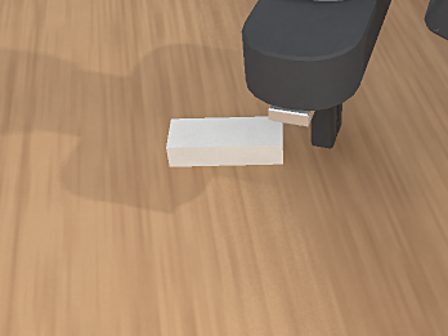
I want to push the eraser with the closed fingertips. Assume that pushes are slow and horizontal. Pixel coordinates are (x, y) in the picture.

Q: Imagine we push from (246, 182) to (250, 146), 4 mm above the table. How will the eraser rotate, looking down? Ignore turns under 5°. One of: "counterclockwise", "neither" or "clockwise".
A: counterclockwise

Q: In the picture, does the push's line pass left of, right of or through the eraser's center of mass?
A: Right of it

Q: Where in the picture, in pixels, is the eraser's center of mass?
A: (226, 141)
